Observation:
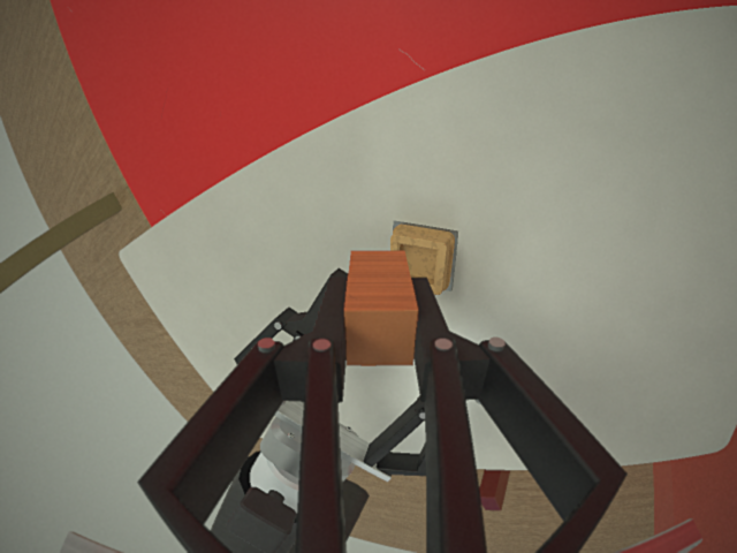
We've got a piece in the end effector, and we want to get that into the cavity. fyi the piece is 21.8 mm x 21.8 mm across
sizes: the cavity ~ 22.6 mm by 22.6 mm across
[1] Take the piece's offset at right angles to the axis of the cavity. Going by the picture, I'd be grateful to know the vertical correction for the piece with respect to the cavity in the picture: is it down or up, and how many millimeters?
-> Down, 23 mm
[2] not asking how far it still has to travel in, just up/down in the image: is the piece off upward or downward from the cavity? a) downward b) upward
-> b
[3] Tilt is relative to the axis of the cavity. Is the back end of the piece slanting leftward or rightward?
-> It slants rightward.
